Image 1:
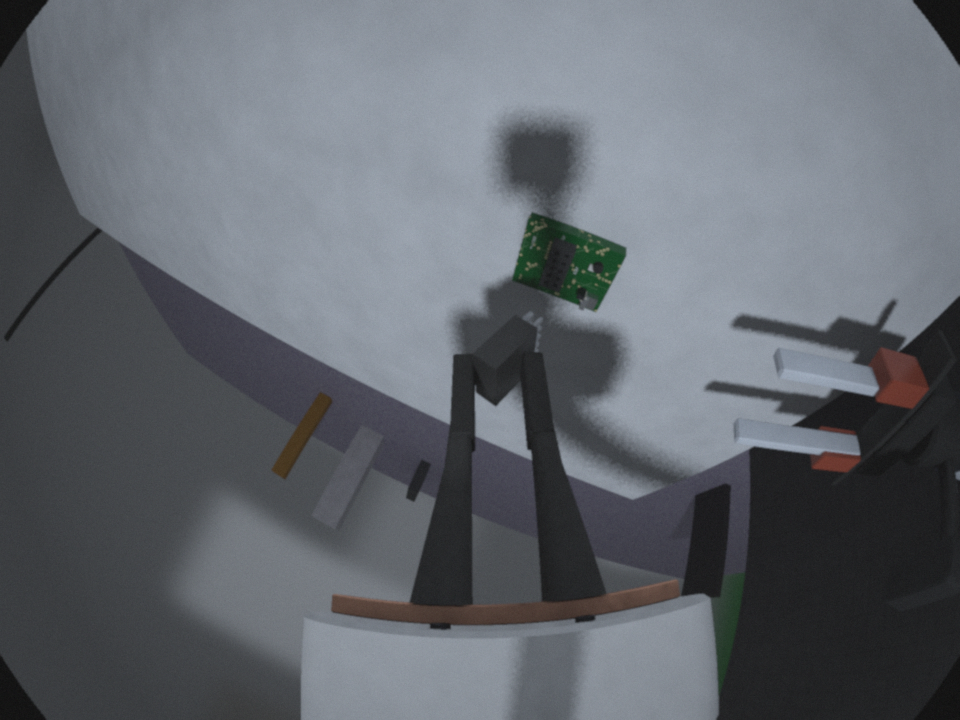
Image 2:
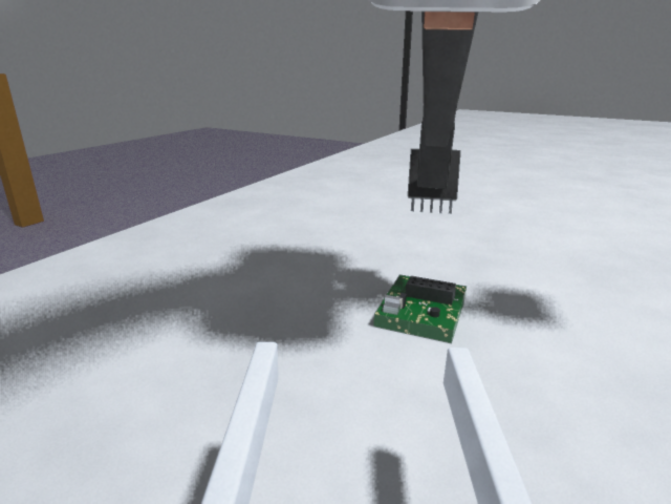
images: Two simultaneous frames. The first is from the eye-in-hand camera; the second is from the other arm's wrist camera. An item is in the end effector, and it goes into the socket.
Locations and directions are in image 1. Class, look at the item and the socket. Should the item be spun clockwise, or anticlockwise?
clockwise
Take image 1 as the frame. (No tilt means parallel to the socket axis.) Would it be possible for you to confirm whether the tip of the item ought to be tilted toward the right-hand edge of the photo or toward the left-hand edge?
It ought to be tilted toward the left-hand edge.
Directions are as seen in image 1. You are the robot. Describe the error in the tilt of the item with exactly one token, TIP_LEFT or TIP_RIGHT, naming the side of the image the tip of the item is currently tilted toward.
TIP_RIGHT
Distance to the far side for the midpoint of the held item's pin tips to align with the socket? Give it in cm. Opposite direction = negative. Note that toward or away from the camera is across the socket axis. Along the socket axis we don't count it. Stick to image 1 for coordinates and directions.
-0.37
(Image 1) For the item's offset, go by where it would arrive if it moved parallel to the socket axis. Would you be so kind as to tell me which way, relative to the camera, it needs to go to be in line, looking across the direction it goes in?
Toward the camera
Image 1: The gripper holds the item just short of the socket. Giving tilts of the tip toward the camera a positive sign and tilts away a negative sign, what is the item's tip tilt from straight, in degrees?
+4°
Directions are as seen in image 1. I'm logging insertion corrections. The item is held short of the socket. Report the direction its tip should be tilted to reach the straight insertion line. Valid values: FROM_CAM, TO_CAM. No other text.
FROM_CAM
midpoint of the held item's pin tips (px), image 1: (534, 332)
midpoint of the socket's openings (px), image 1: (556, 270)
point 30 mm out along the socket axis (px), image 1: (543, 307)
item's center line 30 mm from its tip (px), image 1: (490, 376)
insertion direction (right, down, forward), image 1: [0.34, -0.74, 0.57]
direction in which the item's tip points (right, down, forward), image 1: [0.65, -0.62, 0.44]
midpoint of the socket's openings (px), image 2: (431, 283)
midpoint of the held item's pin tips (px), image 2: (431, 212)
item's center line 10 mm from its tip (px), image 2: (432, 194)
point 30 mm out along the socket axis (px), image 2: (435, 235)
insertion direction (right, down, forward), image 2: [-0.01, 0.92, 0.39]
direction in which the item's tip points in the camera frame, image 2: [-0.07, 1.00, 0.04]
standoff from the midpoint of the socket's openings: 4.27 cm
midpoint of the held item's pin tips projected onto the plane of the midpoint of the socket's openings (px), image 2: (424, 282)
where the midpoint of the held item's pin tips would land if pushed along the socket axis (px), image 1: (554, 275)
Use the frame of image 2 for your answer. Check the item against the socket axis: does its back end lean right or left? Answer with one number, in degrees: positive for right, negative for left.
-1
